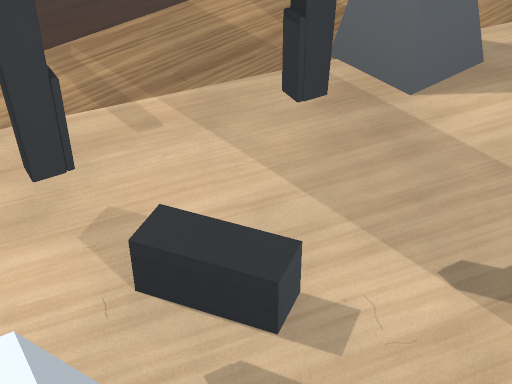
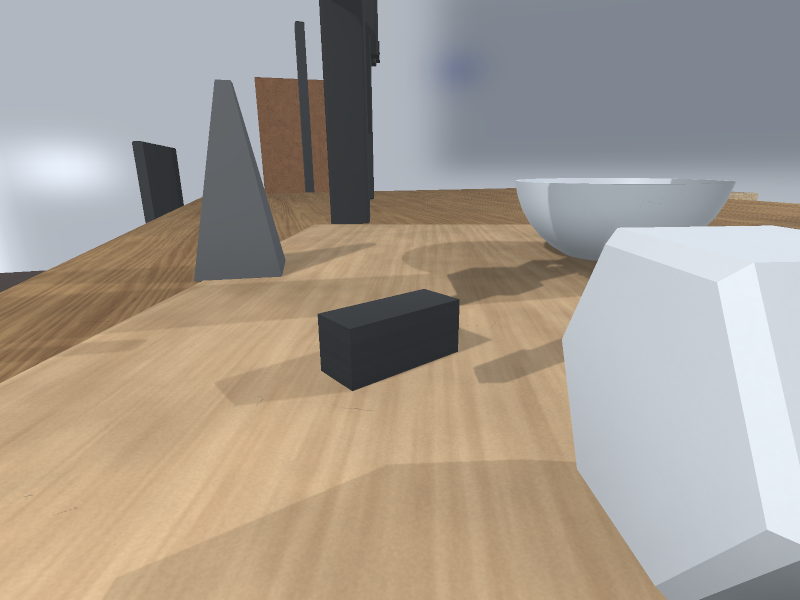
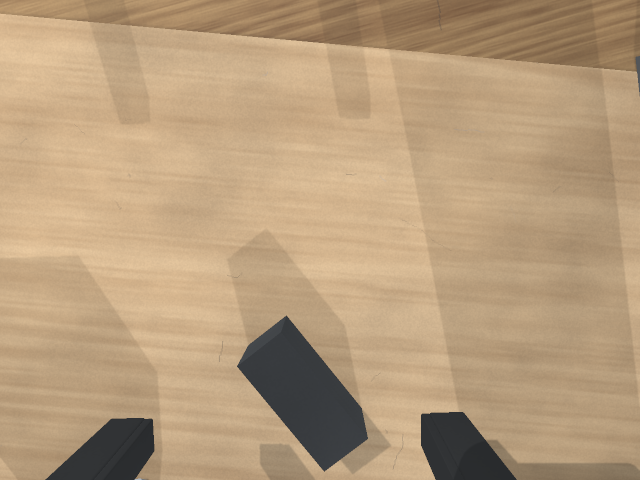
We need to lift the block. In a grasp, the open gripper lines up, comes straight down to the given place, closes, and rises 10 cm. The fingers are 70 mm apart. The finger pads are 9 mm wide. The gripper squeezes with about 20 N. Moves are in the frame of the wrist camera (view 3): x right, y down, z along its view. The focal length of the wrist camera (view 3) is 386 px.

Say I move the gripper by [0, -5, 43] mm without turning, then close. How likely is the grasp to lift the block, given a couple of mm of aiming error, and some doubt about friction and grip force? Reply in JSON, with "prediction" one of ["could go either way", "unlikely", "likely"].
{"prediction": "likely"}
